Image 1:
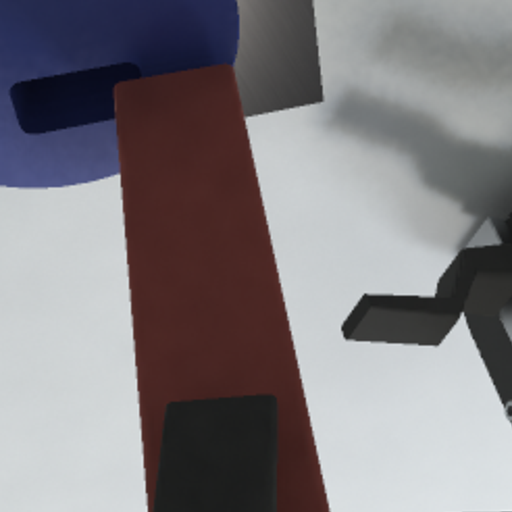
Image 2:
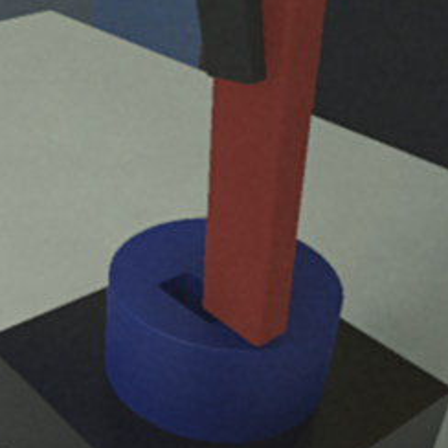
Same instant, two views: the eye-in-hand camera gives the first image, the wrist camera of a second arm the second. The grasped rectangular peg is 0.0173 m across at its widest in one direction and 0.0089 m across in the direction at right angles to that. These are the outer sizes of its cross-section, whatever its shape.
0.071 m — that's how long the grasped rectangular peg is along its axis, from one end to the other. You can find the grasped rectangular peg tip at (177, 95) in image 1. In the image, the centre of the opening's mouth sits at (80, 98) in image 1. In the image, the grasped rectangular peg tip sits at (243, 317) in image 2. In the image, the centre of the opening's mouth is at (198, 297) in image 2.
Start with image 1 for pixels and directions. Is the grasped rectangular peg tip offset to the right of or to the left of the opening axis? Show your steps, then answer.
Tip at (177, 95), opening at (80, 98)
Gap along the axis ≈ 3.1 mm
Pushed straight in, it lands at (175, 82)
Its miss has a component of 96.3 px to the right
Scale that way ≈ 7.06 px/mm
Offset = 96.3 / 7.06 = 13.6 mm
Answer: right
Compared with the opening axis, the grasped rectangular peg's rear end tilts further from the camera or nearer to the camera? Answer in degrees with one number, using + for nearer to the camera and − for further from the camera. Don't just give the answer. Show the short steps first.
If it were straight, the grasped rectangular peg would be seen about 37° from end-on
It's seen about 42° from end-on
Its rear end leans 42 - 37 = 5° further from the camera, so its tip points nearer to the camera
Answer: -5
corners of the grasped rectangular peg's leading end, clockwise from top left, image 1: (111, 83), (233, 62), (239, 106), (122, 127)
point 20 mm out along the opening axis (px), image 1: (82, 190)
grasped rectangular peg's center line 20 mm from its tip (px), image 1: (192, 195)
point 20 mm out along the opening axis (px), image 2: (207, 219)
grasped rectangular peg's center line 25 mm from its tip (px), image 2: (251, 217)
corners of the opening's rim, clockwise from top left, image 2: (155, 284), (187, 270), (243, 309), (211, 325)
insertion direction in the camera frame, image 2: [-0.04, 0.83, 0.55]
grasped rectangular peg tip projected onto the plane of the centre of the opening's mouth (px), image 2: (241, 328)
